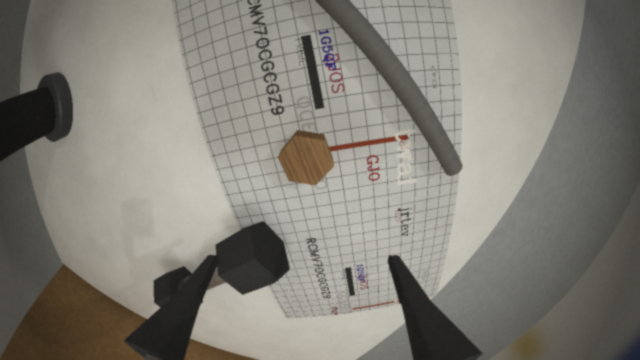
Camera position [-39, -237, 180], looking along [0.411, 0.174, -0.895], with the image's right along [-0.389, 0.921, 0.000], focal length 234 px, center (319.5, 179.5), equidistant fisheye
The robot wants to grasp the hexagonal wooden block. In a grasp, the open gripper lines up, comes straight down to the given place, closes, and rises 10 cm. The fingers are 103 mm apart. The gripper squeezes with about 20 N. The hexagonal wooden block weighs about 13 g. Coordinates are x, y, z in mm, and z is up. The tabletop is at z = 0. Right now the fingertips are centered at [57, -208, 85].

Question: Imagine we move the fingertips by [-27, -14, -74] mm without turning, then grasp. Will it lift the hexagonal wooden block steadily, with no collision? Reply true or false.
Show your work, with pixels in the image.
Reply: Open fingertips: [240, 165] and [368, 162]
Their height above the table: 11 mm
Way in: clear.
The fingers overlap it by 7 mm from their tips.
Width at the pads: 39 mm
Once gripped, the pads press on it about 10° from head-on.
Weight: about 13 g
Center of mass: [306, 157], 4 mm horizontally from the middle of where it's gripped
The pads can hold that.
Answer: true
